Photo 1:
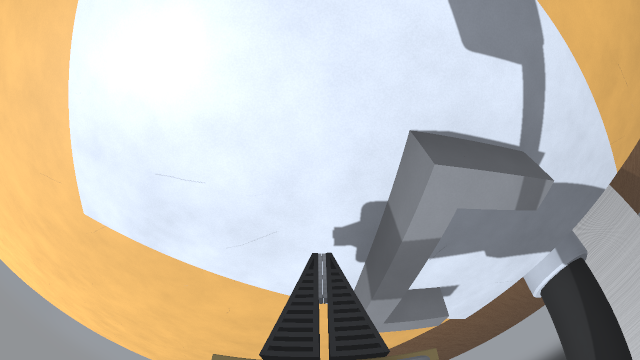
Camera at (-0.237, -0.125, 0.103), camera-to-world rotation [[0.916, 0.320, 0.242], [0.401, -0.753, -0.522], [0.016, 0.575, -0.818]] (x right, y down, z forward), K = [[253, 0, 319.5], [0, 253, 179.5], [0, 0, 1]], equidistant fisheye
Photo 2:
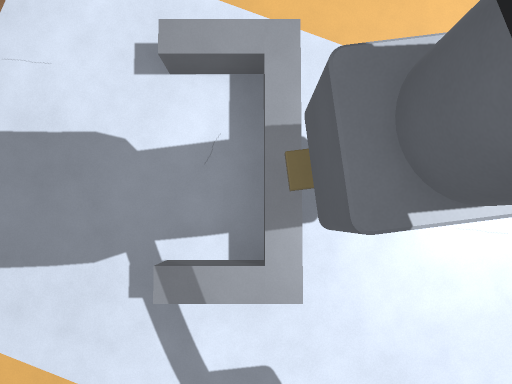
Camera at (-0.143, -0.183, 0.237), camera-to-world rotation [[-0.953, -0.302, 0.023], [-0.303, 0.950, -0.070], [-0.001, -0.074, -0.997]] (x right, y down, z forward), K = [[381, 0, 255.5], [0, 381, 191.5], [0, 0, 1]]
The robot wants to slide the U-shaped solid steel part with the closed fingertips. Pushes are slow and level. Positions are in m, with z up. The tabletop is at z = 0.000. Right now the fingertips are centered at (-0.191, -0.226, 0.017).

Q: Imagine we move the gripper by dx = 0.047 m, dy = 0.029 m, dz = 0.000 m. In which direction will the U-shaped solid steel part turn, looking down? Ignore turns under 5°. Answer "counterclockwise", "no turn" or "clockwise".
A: clockwise

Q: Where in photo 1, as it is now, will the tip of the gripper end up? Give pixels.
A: (421, 242)

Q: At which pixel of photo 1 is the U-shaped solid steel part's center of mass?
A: (416, 263)
